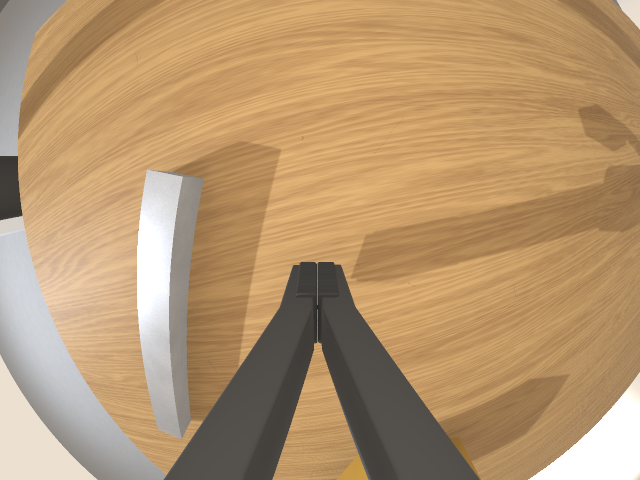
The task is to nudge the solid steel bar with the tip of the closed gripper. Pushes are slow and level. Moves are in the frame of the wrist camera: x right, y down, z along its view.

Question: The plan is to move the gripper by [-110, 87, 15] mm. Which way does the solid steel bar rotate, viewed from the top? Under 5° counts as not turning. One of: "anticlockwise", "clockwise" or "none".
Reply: clockwise

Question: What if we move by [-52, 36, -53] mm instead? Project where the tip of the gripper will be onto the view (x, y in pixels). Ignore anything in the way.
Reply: [155, 414]
